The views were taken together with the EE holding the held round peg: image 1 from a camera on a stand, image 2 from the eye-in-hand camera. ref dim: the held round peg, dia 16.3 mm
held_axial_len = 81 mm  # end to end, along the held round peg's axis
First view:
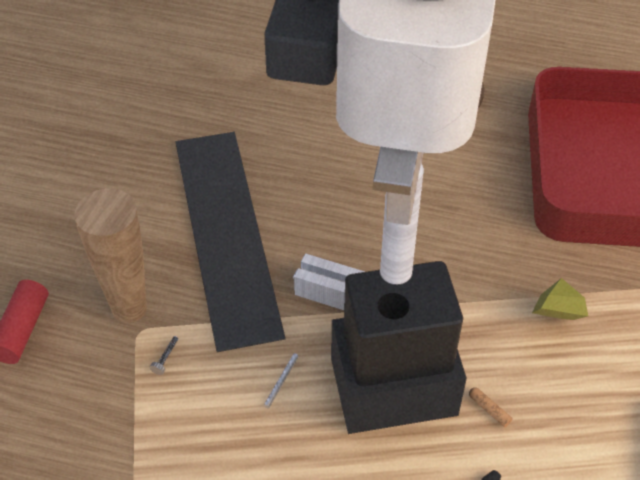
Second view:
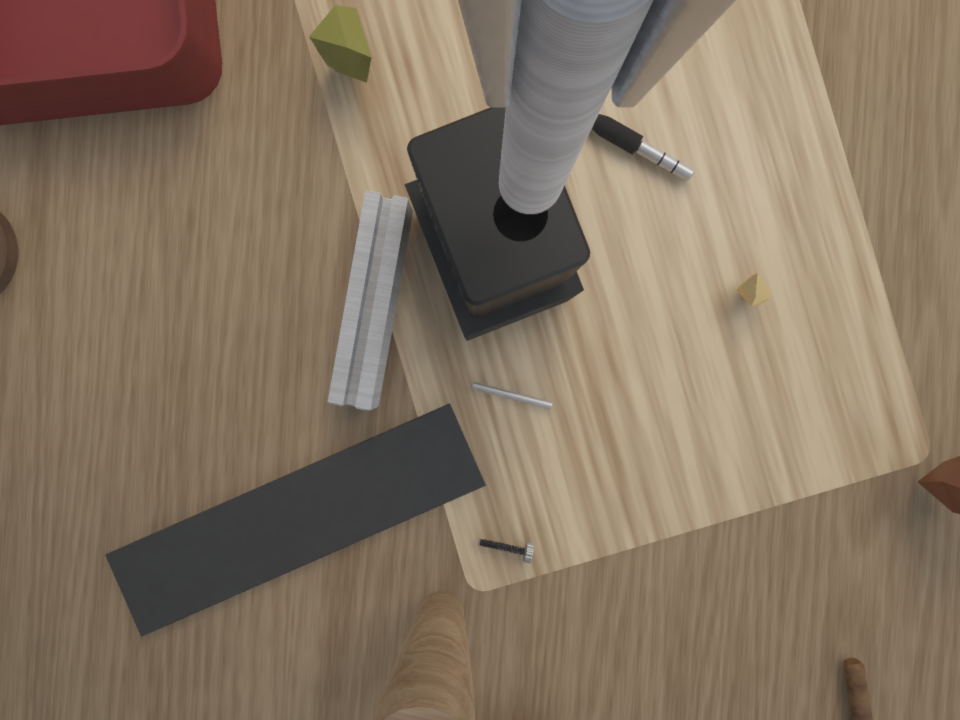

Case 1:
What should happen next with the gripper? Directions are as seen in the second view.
It's lined up and straight, so slide it straight in.
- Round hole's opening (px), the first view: [393, 306]
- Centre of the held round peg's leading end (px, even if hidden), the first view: [395, 273]
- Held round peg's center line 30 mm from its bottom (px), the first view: [399, 237]
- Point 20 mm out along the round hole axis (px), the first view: [395, 284]
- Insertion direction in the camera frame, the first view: [0.00, 0.62, 0.78]
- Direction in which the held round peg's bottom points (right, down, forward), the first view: [0.00, 0.62, 0.78]
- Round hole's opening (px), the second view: [520, 214]
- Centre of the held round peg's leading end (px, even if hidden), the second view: [529, 184]
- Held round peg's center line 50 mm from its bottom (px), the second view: [557, 85]
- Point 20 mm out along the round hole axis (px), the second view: [526, 194]
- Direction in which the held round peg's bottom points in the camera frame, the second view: [0.01, 0.00, 1.00]
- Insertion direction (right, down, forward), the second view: [0.00, 0.00, 1.00]
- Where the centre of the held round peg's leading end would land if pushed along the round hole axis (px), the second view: [521, 215]
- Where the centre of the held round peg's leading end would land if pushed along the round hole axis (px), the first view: [392, 306]
